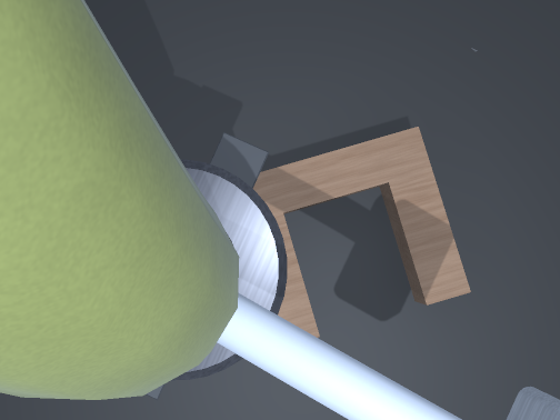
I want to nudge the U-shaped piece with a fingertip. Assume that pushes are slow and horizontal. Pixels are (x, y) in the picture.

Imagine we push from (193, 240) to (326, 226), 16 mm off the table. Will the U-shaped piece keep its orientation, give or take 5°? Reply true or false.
true
